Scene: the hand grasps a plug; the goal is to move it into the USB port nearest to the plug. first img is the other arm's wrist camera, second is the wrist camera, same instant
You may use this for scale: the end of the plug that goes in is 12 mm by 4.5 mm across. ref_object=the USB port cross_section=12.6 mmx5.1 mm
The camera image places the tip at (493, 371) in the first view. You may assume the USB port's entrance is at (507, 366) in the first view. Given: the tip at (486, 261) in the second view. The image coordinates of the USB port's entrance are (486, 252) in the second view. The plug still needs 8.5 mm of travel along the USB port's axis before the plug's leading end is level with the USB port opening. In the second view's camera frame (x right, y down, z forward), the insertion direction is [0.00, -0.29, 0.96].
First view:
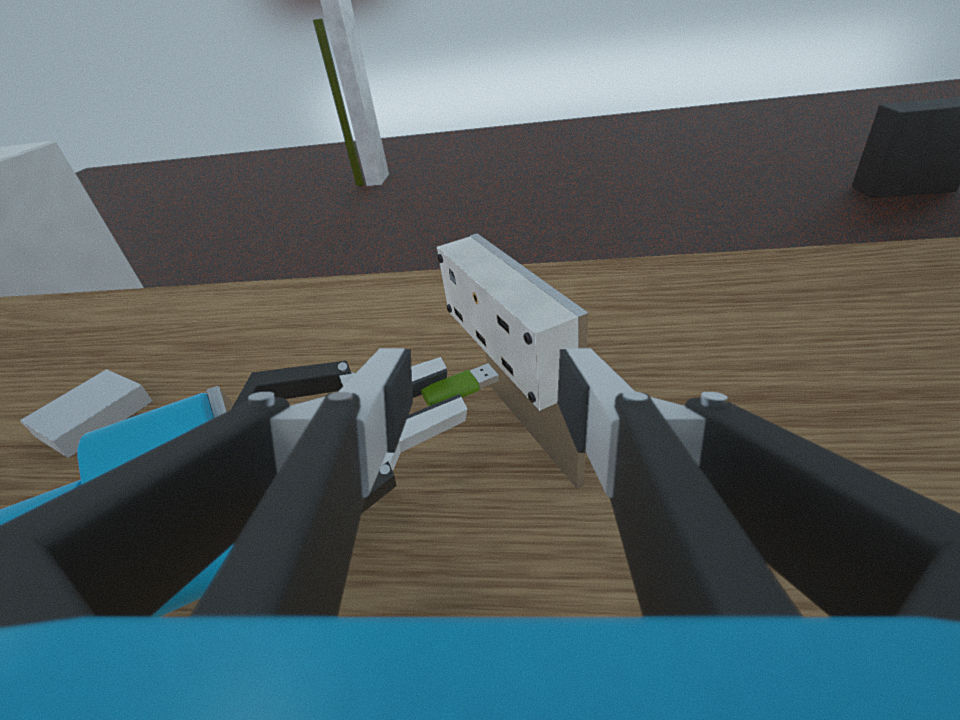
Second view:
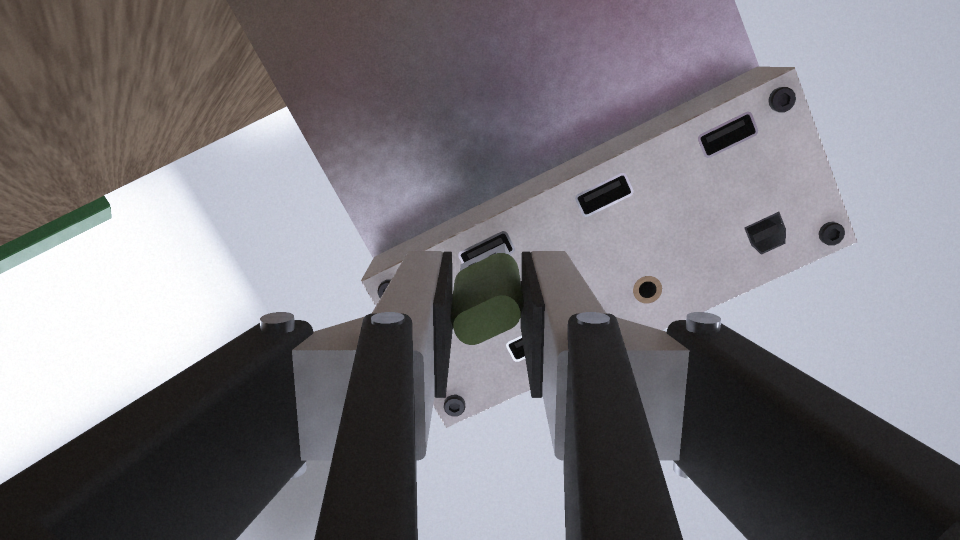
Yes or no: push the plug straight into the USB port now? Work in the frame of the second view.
Yes. It's lined up and straight, so push it straight in.
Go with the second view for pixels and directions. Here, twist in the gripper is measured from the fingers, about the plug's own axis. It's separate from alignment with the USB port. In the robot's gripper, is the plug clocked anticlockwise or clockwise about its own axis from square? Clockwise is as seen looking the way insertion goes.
Anticlockwise
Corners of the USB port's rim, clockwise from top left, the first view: (501, 356), (512, 368), (513, 375), (502, 364)
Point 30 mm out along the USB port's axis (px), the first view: (457, 386)
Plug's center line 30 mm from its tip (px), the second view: (486, 303)
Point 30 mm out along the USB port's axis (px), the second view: (487, 289)
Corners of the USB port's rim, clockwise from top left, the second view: (459, 254), (504, 232), (513, 250), (468, 271)
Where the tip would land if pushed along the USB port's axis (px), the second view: (486, 252)
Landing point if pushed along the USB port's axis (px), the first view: (507, 366)
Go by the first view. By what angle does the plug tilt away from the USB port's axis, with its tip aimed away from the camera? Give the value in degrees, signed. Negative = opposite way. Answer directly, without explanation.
0
